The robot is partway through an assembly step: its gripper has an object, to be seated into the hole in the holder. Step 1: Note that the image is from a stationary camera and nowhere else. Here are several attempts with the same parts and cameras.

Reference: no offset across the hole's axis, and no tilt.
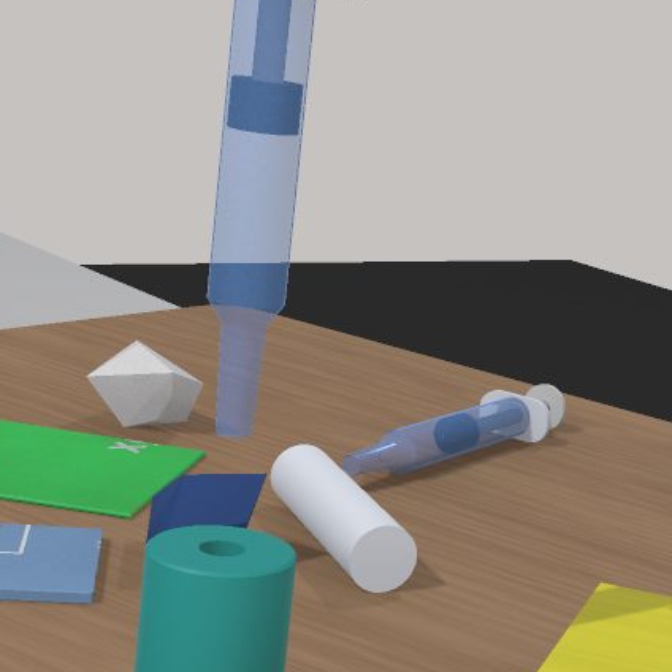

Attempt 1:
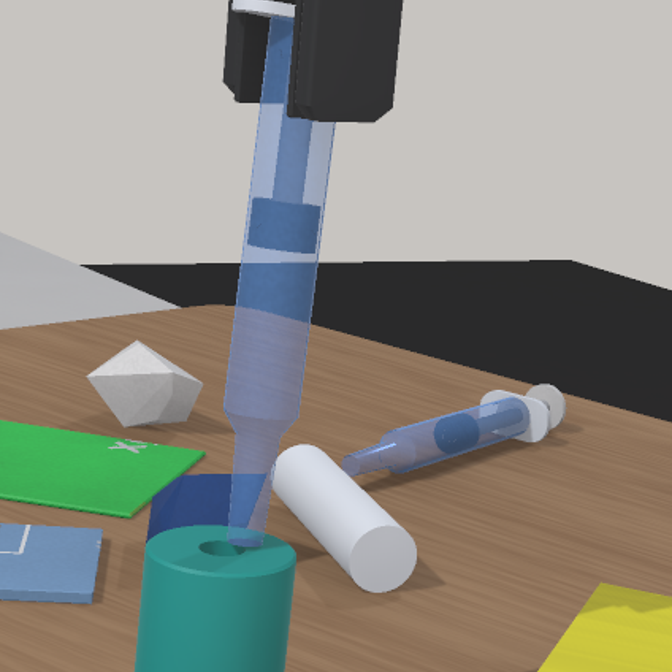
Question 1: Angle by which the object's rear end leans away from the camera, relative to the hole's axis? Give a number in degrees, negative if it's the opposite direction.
6
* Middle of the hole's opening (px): (222, 548)
